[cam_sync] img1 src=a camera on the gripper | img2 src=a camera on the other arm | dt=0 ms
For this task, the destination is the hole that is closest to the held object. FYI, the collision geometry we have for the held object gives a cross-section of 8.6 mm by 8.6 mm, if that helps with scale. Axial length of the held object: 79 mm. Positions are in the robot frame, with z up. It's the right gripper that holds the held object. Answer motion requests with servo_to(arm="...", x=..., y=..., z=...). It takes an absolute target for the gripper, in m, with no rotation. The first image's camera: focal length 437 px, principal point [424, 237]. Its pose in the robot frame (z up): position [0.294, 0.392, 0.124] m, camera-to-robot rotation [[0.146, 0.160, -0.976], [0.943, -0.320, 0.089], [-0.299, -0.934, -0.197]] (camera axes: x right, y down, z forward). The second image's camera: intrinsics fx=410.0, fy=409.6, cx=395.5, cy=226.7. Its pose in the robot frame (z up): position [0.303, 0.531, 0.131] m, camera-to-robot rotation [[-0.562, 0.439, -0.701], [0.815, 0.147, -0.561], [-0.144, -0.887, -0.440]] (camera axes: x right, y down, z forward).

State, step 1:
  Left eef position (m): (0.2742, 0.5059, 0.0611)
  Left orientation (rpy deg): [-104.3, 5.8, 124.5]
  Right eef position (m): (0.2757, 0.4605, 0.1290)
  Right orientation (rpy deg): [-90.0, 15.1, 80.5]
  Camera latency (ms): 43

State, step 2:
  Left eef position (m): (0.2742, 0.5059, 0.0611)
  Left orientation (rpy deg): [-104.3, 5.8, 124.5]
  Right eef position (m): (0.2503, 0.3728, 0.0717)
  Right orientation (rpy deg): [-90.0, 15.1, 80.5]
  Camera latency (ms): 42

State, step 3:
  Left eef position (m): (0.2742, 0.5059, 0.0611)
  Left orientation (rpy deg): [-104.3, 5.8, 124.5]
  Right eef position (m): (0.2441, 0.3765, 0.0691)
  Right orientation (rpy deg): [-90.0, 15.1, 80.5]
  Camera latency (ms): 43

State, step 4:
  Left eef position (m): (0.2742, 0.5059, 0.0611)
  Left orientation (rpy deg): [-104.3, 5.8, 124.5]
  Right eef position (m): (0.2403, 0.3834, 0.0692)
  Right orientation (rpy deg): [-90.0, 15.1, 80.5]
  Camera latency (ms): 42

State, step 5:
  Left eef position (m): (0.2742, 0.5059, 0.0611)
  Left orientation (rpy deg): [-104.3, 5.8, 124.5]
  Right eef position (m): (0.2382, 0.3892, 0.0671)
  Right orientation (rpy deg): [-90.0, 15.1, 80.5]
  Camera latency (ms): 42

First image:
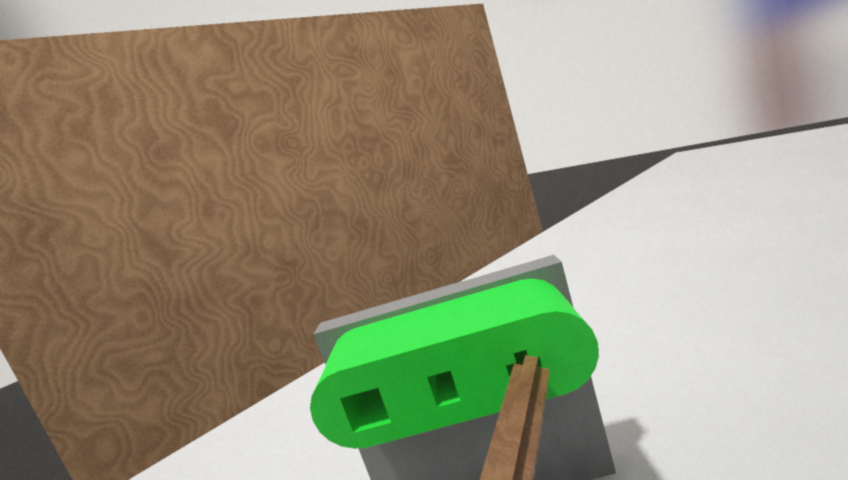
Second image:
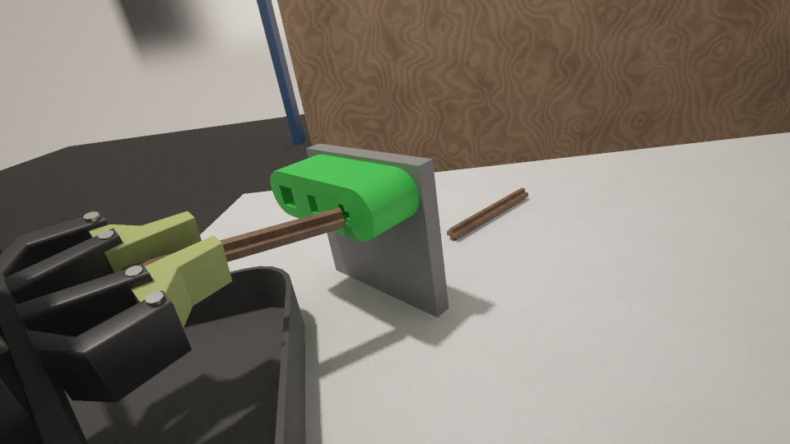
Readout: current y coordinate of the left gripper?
0.5059
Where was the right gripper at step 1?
(0.2757, 0.4605, 0.1290)
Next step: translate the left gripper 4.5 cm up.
servo_to(arm="left", x=0.2742, y=0.5059, z=0.1061)
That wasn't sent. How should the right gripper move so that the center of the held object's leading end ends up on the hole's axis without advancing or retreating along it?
servo_to(arm="right", x=0.2380, y=0.3879, z=0.0678)
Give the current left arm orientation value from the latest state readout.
[-104.3, 5.8, 124.5]
